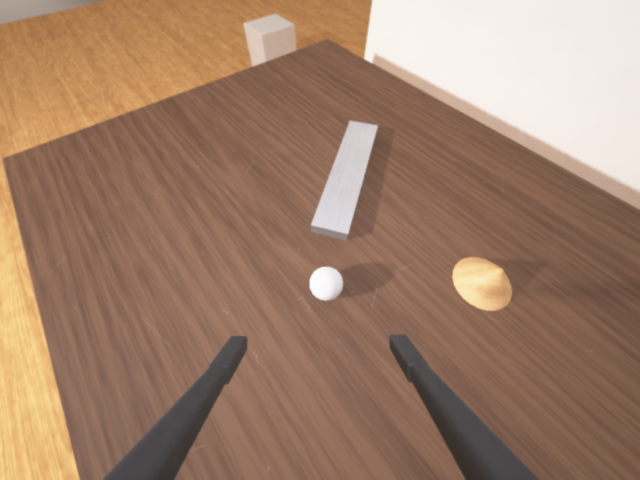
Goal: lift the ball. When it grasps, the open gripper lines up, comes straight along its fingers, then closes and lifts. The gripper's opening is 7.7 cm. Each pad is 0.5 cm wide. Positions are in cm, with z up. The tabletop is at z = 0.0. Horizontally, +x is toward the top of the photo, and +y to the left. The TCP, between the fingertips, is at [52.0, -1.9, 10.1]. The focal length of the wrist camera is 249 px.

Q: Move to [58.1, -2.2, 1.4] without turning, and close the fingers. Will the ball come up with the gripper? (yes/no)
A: yes

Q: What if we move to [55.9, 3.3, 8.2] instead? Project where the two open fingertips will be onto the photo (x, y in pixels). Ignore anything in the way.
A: [187, 285] and [299, 285]

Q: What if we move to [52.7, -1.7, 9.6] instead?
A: [249, 331] and [382, 330]

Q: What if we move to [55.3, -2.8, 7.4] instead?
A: [277, 298] and [386, 297]

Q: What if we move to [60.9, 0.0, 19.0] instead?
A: [180, 80] and [365, 80]

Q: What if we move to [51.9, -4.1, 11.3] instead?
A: [287, 340] and [439, 339]

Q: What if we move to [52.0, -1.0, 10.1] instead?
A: [231, 342] and [372, 341]

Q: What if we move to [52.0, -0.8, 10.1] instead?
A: [228, 343] and [370, 342]
